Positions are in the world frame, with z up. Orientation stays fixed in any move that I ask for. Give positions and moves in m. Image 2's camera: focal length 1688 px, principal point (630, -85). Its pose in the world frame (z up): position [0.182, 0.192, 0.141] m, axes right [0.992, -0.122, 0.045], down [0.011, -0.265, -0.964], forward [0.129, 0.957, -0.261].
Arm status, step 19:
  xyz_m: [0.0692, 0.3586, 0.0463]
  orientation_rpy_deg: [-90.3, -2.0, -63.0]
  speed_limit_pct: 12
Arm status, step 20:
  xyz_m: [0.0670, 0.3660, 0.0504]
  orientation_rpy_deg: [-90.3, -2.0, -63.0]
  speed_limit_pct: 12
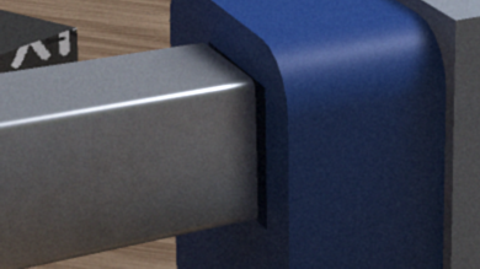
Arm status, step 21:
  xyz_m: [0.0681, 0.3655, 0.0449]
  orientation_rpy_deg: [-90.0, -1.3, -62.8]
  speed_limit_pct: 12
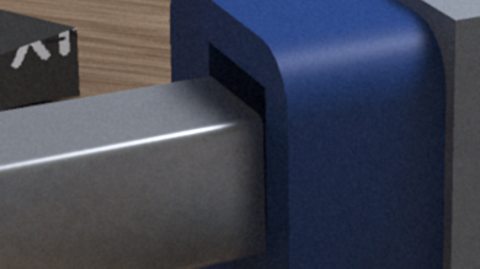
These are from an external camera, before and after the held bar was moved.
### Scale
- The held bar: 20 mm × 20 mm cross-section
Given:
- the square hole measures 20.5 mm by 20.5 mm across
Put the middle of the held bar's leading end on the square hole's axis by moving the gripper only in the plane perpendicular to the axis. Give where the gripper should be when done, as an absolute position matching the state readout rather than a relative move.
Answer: [0.0682, 0.3653, 0.0493]
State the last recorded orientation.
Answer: [-90.0, -1.3, -62.8]
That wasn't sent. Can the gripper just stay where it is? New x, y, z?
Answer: [0.0681, 0.3655, 0.0449]
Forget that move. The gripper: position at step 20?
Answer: [0.0670, 0.3660, 0.0504]
